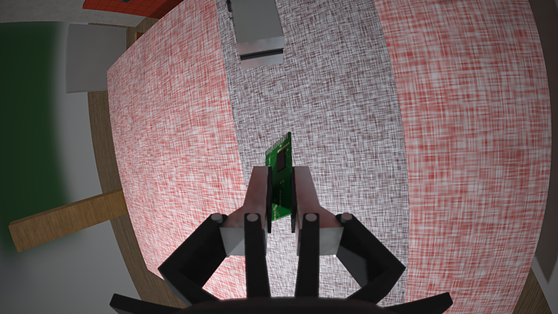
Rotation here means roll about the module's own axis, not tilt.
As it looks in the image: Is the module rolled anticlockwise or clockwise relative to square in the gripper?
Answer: clockwise
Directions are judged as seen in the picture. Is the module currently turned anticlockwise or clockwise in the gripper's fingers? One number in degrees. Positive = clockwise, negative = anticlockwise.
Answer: 31.6
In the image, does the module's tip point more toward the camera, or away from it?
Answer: away
